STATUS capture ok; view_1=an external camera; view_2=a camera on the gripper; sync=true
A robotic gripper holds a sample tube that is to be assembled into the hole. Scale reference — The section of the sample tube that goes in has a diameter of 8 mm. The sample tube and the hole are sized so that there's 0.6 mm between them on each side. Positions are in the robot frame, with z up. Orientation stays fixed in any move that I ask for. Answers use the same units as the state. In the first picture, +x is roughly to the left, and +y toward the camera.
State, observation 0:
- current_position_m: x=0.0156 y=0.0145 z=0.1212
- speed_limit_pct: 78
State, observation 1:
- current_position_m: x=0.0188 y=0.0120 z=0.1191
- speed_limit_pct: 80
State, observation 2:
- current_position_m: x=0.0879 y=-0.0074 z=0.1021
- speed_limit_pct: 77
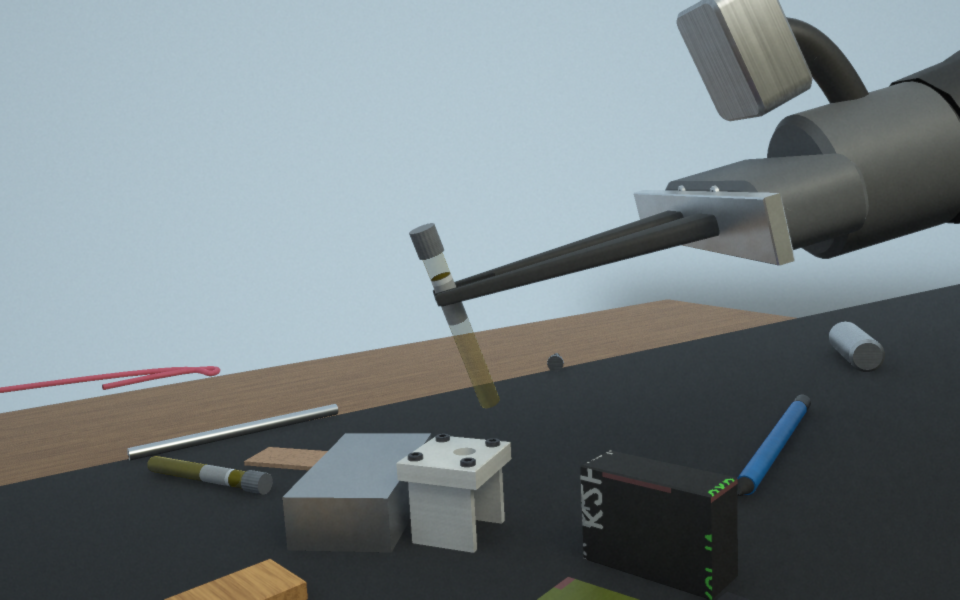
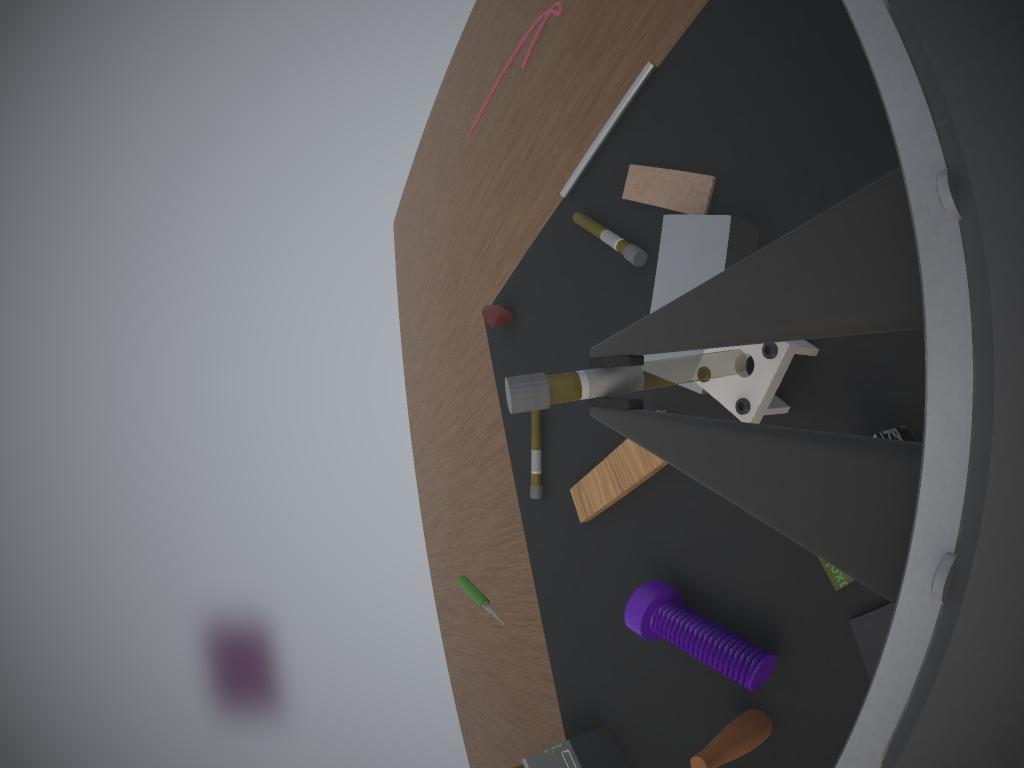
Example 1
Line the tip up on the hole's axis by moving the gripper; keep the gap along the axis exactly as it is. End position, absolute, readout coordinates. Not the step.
x=0.0990 y=-0.0040 z=0.1021
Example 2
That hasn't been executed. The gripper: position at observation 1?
x=0.0188 y=0.0120 z=0.1191
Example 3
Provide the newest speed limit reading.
77%
